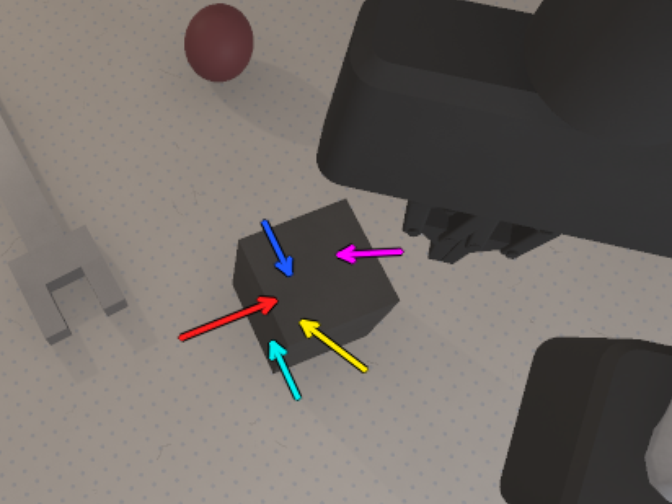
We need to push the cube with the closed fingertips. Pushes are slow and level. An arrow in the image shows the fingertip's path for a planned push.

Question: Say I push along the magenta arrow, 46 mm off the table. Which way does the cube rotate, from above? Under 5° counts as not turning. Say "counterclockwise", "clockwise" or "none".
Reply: counterclockwise
